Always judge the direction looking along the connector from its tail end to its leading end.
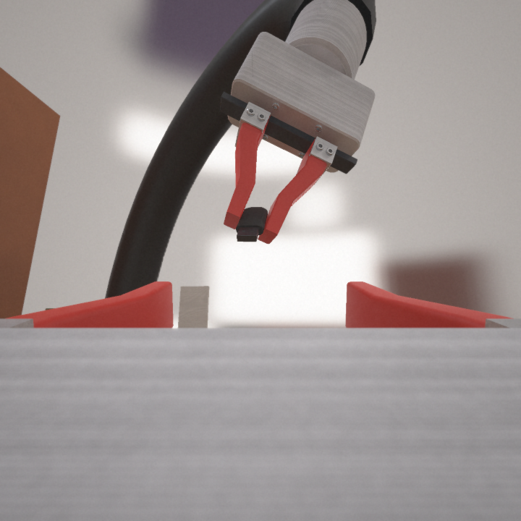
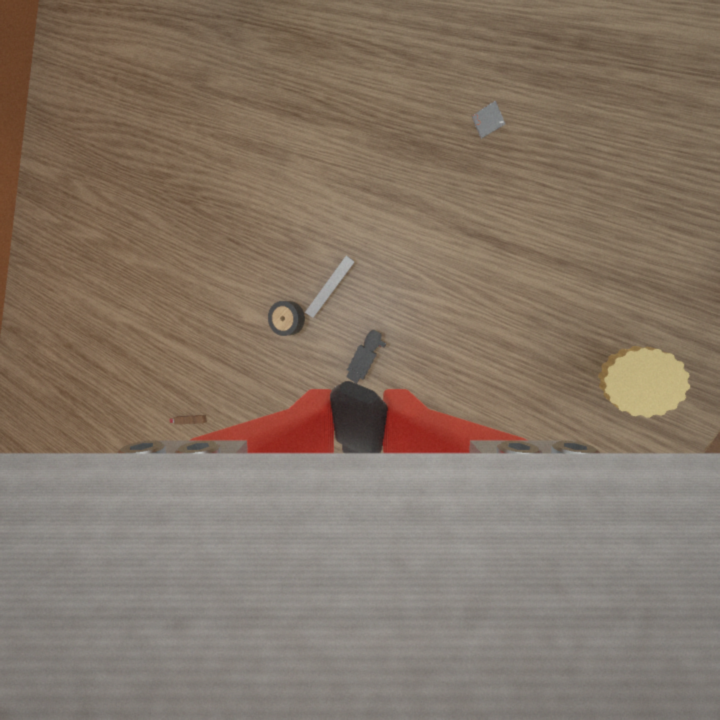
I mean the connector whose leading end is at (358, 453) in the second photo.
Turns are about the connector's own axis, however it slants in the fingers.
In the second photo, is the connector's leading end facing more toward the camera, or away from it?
Away
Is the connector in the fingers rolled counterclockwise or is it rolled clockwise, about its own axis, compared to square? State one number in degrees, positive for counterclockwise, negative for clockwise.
-25
